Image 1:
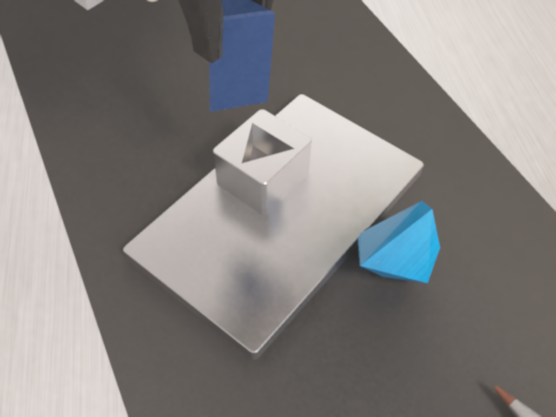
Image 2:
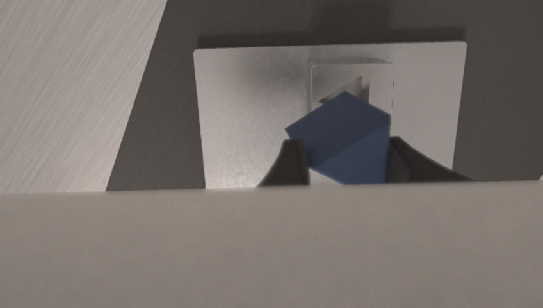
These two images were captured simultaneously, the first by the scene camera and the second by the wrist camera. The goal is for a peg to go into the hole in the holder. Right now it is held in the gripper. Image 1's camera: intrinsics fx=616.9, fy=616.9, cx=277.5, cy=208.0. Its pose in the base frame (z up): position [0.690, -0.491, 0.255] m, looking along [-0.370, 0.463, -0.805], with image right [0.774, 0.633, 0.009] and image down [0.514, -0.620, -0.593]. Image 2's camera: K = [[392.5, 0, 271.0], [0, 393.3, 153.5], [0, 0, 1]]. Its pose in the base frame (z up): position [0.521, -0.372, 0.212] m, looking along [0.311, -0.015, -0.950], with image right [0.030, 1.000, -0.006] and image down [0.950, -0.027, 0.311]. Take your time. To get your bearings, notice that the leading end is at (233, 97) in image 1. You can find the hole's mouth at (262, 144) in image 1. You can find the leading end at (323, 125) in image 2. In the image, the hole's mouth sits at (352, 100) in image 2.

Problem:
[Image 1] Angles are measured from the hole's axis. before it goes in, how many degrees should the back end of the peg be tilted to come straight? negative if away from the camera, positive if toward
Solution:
+5°

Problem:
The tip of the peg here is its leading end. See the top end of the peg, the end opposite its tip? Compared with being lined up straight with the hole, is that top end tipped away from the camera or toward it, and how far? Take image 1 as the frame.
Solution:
Away from the camera, 5 degrees.

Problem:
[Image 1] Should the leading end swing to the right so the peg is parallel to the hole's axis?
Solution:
Yes

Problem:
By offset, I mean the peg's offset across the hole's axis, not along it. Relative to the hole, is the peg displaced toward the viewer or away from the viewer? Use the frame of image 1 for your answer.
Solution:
Toward the viewer

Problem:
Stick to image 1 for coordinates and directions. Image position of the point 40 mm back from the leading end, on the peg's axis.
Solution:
(236, 11)

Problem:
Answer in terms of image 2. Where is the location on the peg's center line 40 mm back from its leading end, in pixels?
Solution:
(359, 161)

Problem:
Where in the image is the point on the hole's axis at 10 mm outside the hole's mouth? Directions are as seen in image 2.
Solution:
(356, 104)

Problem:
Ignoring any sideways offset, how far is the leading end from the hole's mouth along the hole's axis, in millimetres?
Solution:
44.9 mm

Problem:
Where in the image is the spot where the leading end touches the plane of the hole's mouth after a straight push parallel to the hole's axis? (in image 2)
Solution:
(312, 102)

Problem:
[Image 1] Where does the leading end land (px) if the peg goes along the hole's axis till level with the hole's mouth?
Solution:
(238, 167)

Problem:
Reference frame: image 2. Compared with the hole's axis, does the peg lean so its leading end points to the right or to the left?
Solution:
Left

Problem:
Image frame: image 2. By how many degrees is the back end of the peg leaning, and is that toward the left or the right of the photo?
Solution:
7°, toward the right.
